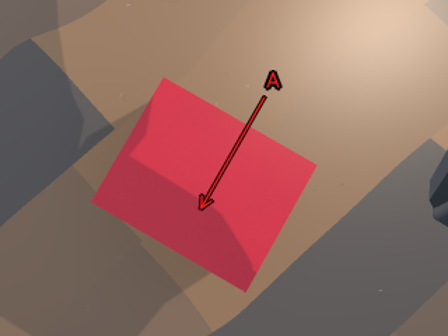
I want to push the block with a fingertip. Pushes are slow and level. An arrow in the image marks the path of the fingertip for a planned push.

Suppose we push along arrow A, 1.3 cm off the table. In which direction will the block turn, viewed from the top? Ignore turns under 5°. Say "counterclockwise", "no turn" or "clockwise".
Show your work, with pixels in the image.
The push goes from (264, 97) to (201, 208).
In the image, it goes mostly down.
The center of mass is at (193, 183).
The push's line passes right of the center of mass.
Pushing down, right of the center of mass, turns it clockwise.
Answer: clockwise
